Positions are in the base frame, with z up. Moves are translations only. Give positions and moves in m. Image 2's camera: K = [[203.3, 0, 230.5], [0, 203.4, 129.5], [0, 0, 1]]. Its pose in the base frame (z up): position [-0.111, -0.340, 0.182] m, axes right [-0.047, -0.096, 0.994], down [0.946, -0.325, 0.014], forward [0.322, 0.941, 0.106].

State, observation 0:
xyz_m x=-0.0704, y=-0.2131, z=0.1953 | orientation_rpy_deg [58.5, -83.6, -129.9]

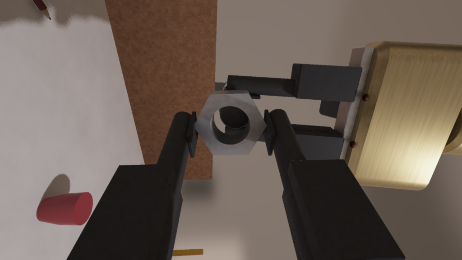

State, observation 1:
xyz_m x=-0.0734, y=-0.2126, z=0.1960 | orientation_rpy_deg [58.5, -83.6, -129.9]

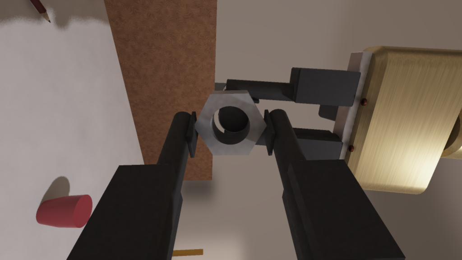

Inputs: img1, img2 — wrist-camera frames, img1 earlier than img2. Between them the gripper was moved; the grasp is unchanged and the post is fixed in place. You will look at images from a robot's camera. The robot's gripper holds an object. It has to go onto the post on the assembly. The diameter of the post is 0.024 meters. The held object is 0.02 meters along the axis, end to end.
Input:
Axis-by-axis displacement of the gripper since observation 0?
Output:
x=-0.0030, y=0.0005, z=0.0007
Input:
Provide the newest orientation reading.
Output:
[58.5, -83.6, -129.9]
